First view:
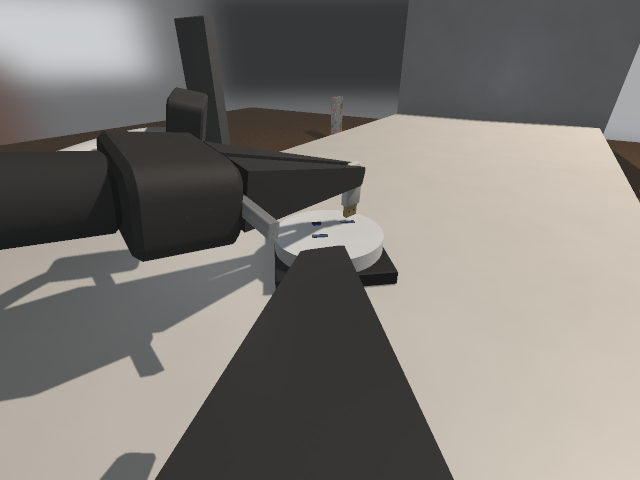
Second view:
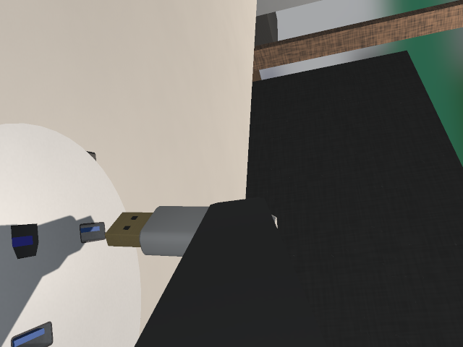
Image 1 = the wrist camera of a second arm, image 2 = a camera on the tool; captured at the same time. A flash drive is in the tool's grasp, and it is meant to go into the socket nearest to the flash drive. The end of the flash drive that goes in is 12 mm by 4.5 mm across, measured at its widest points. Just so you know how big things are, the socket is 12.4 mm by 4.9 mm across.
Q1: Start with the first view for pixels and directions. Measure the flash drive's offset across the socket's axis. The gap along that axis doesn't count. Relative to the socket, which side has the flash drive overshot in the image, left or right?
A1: Right
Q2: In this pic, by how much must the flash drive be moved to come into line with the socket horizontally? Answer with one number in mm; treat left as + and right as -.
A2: +2 mm
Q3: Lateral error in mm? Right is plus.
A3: 2 mm
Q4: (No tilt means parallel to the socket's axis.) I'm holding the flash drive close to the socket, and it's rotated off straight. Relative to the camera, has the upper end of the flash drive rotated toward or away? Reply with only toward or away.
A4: toward
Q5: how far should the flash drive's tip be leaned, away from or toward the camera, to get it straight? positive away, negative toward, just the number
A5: -7.5°
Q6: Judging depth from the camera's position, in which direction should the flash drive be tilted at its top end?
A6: Away from the camera's position
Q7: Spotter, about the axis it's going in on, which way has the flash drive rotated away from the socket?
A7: Counterclockwise
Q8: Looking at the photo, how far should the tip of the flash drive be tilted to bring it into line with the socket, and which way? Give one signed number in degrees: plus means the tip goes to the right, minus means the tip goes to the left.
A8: 2.1°
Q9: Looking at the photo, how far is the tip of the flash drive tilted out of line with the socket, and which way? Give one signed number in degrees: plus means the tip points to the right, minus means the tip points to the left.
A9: -2.1°
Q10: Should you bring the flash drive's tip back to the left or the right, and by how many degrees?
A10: The right, 2.1°
